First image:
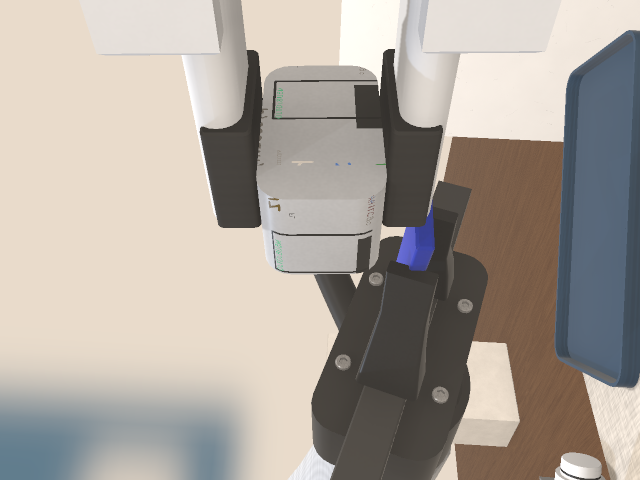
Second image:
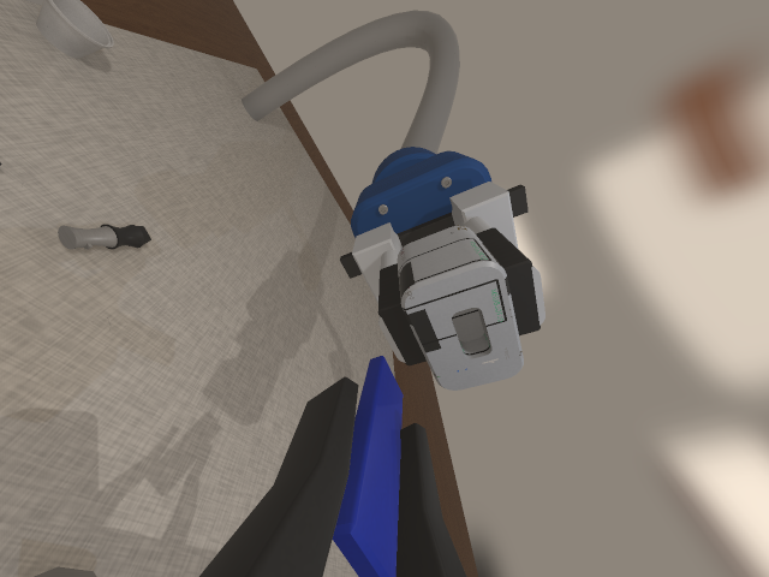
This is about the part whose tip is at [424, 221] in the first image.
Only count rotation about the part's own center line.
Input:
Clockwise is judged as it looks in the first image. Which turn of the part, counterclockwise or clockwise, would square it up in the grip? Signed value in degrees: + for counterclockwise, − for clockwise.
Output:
-20

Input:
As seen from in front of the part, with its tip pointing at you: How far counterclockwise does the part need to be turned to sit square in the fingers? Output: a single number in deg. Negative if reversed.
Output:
-20

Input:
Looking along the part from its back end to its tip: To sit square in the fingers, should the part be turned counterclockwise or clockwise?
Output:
Counterclockwise

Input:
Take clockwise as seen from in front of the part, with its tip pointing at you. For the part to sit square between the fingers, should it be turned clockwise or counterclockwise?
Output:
Clockwise

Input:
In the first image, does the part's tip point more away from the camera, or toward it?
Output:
Toward
